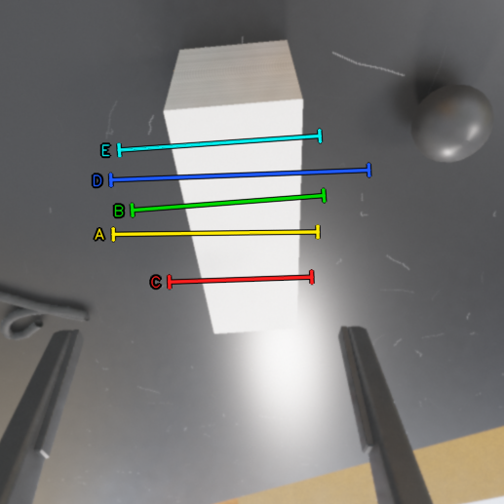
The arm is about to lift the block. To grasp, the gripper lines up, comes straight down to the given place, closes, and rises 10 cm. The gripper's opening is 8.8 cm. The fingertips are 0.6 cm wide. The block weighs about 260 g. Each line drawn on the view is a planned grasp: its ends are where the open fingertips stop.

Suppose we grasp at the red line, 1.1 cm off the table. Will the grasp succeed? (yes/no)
no
